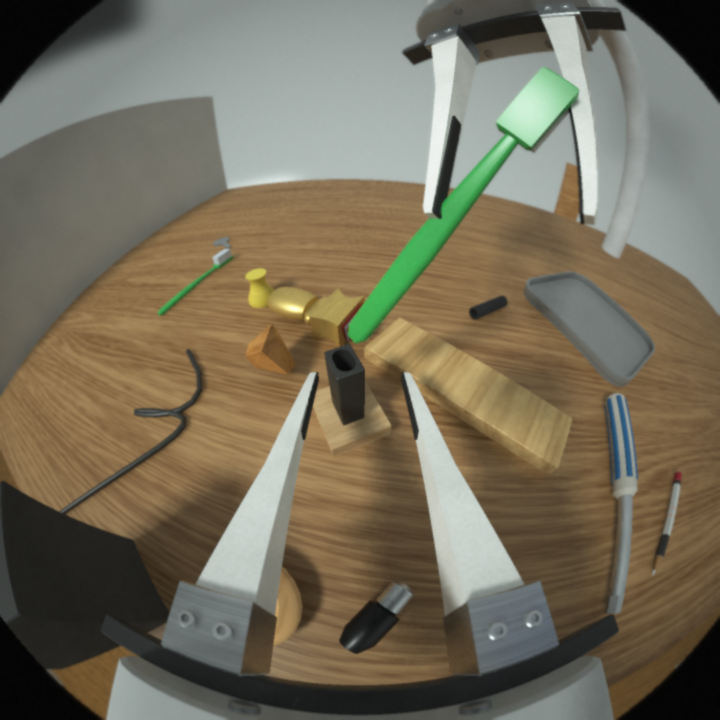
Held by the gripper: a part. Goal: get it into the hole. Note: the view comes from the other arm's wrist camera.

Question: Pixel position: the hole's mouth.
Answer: (343, 360)
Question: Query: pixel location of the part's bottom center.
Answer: (353, 337)
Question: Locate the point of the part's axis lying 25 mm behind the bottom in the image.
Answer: (388, 291)
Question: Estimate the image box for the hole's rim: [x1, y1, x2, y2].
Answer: [331, 349, 356, 371]
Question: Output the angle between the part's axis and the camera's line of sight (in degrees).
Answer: 49
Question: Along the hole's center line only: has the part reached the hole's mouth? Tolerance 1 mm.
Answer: No
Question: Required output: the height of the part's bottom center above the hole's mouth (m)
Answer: 0.0106
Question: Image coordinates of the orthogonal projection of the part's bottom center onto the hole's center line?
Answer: (342, 341)
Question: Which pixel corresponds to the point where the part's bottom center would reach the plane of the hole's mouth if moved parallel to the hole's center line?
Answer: (354, 356)
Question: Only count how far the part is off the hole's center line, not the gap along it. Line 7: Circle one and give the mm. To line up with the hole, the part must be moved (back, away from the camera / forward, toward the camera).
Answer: Forward, toward the camera, 1.6 mm
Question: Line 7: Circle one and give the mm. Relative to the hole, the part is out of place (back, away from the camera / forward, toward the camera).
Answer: Back, away from the camera, 1.6 mm
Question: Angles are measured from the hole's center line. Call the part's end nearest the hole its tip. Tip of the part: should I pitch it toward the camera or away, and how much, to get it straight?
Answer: Toward, 5°
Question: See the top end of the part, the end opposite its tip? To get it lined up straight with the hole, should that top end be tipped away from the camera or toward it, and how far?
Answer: Away from the camera, 5 degrees.
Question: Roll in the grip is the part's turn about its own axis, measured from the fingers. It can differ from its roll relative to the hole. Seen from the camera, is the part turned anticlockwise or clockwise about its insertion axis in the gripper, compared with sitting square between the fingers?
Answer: Anticlockwise
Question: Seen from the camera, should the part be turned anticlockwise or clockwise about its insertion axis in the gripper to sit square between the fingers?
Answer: Clockwise
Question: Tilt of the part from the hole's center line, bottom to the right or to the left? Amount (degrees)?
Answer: 29 degrees left
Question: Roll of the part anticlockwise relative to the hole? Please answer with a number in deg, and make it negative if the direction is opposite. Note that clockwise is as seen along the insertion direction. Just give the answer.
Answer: 25
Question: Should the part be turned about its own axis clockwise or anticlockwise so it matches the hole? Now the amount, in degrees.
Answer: 25 degrees clockwise
